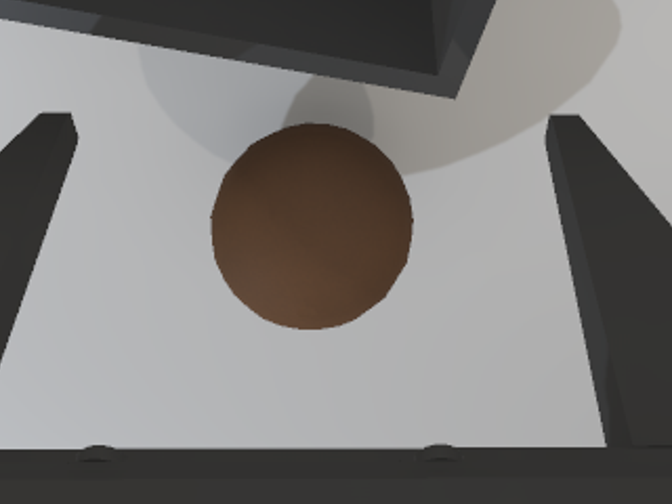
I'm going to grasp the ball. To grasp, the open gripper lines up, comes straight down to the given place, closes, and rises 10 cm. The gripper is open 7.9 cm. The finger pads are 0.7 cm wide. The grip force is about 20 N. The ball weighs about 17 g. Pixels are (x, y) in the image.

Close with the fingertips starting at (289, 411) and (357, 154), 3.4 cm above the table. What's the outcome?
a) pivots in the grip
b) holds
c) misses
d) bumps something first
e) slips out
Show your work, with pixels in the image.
Way in: clear.
The fingers overlap it by 0.4 cm from their tips.
They meet a corner or a slope.
That's too steep for friction to hold.
Answer: e
